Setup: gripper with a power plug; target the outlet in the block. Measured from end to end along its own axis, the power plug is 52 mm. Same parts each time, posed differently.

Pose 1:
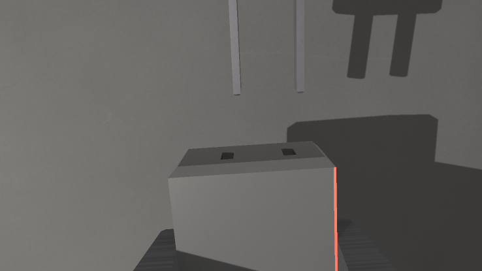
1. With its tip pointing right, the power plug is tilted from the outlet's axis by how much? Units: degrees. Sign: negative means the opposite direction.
-1

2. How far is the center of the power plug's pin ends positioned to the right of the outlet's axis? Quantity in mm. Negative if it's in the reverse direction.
2.8

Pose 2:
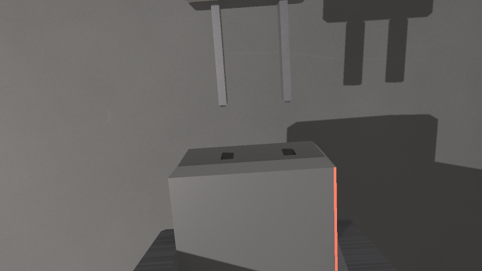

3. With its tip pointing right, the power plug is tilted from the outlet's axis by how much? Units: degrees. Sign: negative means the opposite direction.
0

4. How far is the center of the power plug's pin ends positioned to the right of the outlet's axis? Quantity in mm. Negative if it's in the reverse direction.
0.0

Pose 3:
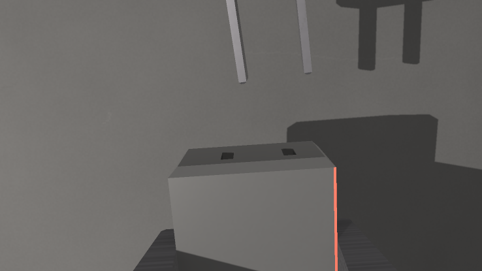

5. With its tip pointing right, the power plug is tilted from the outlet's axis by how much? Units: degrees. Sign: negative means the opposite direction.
5

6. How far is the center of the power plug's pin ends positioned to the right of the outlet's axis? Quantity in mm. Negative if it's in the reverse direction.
4.4

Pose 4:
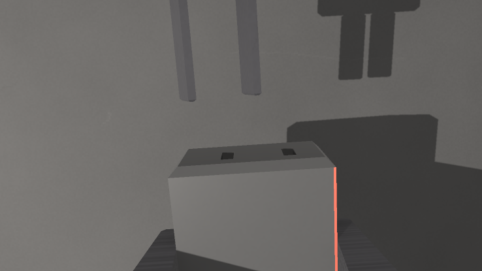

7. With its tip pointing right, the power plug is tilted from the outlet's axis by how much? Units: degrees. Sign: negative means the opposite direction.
0

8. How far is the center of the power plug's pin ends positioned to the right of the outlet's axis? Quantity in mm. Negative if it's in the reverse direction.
-6.6

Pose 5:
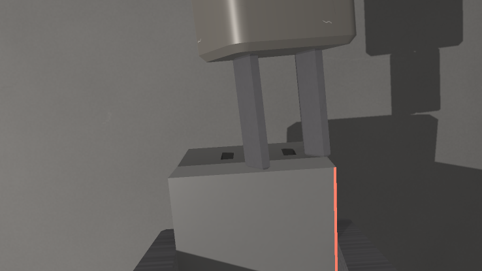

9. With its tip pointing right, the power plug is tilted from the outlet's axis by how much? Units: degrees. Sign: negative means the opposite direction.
3

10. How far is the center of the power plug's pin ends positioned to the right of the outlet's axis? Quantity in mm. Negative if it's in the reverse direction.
5.8

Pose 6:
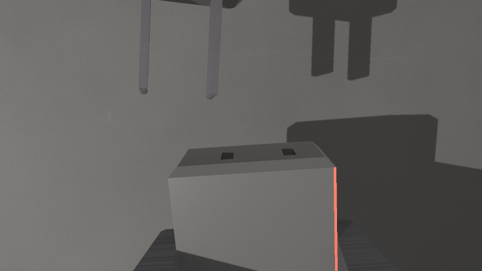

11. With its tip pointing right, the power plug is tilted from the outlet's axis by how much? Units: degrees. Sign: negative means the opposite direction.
-8

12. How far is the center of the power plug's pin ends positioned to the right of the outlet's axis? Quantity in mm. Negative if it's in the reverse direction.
-14.8

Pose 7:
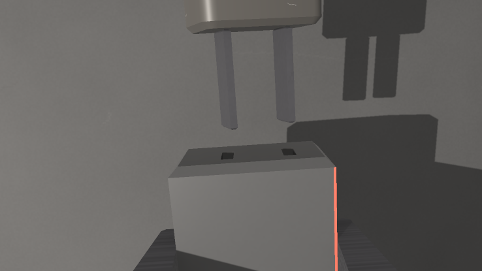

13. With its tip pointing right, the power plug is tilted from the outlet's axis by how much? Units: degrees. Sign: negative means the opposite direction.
0

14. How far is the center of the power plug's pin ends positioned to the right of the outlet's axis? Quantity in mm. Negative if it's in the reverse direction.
0.4

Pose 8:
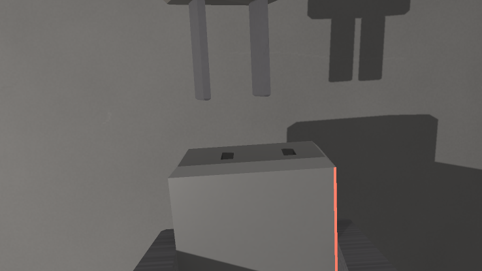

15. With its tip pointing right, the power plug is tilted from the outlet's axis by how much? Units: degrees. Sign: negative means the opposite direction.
-1

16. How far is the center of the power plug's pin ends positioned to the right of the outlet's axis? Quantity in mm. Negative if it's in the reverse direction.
-4.4
